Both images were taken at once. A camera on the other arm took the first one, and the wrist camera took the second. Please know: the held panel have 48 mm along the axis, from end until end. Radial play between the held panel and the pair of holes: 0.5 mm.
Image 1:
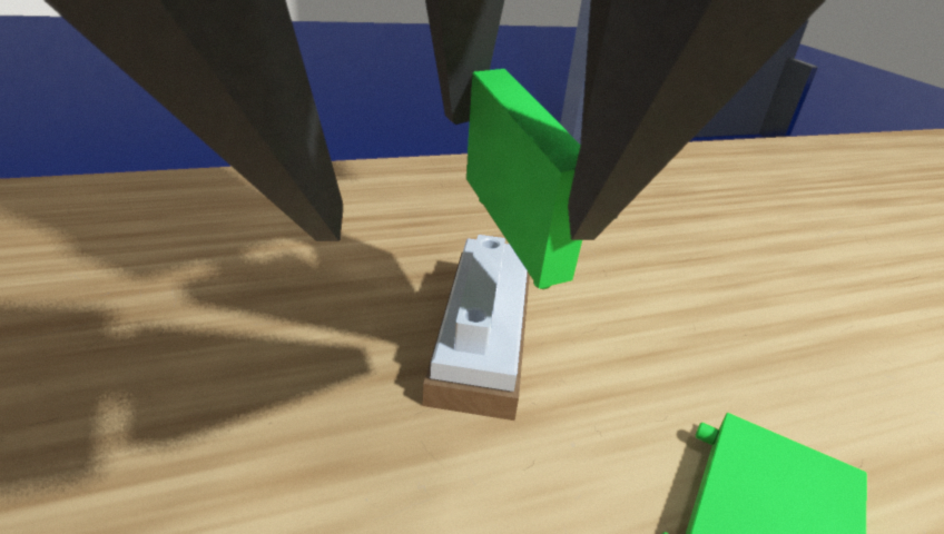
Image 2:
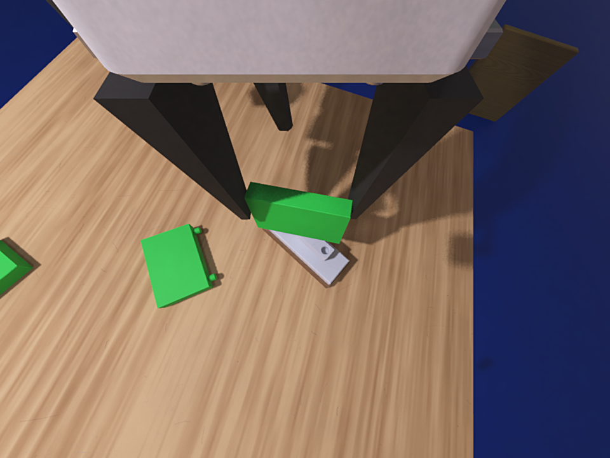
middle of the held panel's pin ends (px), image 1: (511, 239)
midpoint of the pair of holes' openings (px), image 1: (483, 275)
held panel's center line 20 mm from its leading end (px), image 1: (518, 191)
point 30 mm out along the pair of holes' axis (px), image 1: (491, 201)
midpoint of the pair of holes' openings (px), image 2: (305, 231)
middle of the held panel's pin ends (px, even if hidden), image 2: (299, 232)
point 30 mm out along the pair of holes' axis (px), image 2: (309, 219)
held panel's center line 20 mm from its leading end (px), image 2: (299, 220)
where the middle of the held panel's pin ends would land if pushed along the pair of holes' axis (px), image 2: (298, 238)
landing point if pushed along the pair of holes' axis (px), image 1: (506, 280)

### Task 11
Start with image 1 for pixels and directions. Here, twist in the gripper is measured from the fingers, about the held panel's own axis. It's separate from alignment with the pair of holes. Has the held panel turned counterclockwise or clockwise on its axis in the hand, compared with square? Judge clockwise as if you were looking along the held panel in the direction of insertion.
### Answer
clockwise

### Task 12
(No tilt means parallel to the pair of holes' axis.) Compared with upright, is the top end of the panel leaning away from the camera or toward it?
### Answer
toward

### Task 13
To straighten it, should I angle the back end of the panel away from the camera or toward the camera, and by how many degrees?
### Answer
Away from the camera, 8.5 degrees

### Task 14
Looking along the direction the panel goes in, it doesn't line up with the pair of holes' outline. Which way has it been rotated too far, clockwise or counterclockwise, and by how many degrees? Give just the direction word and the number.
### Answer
counterclockwise 29.4

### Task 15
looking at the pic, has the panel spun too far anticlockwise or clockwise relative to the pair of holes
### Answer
anticlockwise

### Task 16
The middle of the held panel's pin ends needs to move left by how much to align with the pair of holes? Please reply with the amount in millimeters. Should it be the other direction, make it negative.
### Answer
8.4

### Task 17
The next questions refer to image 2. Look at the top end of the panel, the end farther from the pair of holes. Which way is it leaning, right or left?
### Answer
Left
